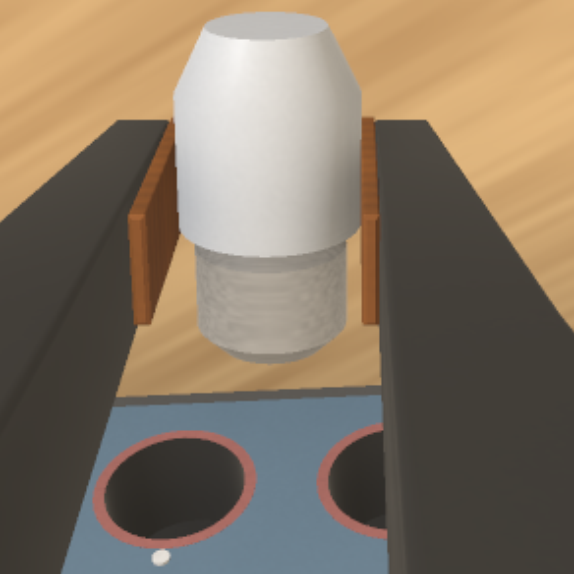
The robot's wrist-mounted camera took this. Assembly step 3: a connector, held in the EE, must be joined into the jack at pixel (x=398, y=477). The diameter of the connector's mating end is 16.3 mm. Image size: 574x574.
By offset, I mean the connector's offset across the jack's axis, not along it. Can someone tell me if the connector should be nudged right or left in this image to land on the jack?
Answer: It should be nudged right.

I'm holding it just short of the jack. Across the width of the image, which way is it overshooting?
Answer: To the left.

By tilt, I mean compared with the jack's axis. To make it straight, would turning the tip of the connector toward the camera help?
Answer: No

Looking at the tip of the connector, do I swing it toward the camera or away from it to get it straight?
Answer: Away

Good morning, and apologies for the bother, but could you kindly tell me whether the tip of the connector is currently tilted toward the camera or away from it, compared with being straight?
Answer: Toward

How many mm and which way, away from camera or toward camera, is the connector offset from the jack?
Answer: 1 mm away from the camera.

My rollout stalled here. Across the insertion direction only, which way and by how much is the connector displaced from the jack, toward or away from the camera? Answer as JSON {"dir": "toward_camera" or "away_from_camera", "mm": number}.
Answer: {"dir": "away_from_camera", "mm": 1}

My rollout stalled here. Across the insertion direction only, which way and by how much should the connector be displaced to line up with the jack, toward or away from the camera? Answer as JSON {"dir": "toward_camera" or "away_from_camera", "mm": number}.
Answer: {"dir": "toward_camera", "mm": 1}

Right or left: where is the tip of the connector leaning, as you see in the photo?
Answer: left

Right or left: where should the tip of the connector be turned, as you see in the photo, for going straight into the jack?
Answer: right
